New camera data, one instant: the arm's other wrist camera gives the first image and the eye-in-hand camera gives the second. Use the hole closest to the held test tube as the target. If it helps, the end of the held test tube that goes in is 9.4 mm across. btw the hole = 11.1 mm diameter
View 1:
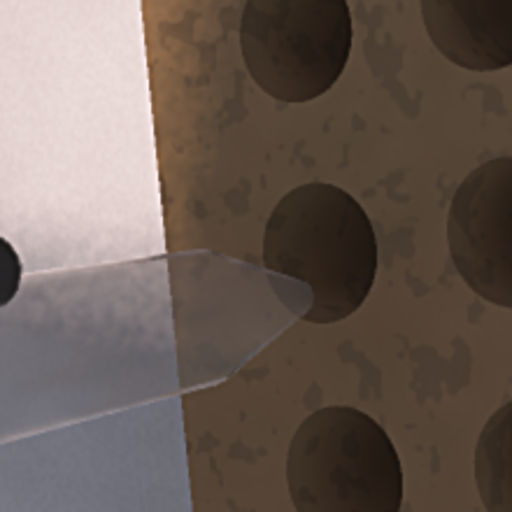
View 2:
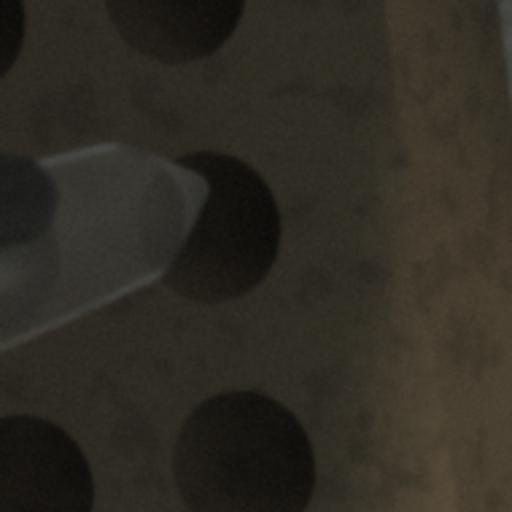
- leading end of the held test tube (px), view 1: (302, 296)
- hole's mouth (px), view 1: (318, 252)
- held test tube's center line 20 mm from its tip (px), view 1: (26, 353)
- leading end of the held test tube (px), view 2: (191, 189)
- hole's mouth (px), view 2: (209, 227)
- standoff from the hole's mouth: 1.7 mm
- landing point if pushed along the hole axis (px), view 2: (208, 184)
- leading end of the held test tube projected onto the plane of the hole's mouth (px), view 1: (318, 292)
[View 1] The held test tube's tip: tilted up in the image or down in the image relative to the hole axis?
down
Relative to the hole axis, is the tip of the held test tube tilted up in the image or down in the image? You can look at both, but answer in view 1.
down
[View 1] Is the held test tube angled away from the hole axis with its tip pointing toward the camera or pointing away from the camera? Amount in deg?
toward, 6°
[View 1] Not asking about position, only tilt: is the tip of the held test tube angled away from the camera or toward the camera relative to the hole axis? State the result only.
toward
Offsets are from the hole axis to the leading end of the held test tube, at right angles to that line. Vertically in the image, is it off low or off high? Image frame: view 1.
Low
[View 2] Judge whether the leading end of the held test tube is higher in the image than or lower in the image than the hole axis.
higher
